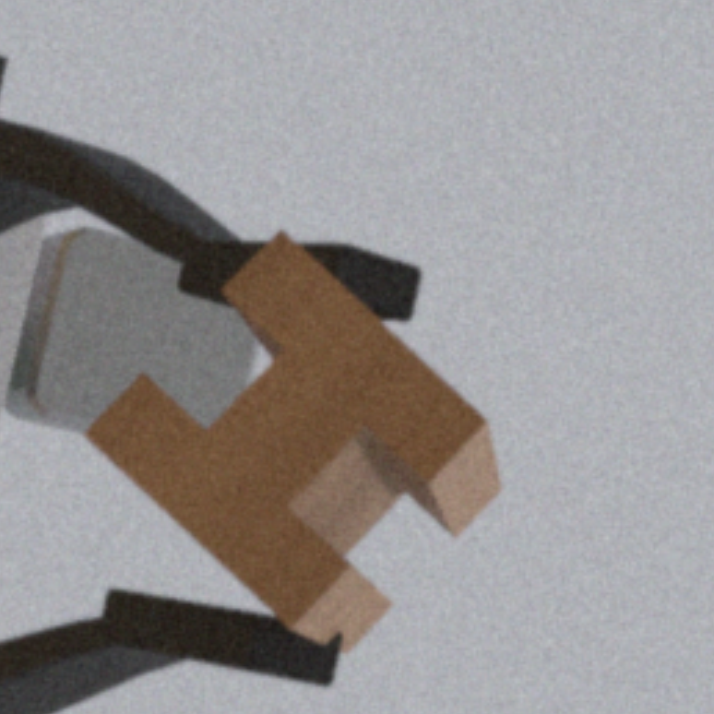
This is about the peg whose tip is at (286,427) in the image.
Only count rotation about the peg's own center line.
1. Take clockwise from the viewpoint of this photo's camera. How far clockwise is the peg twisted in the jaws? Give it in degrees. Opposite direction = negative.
31.3
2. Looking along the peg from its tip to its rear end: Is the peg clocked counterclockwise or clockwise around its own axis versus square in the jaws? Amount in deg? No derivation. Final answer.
31.3 degrees clockwise
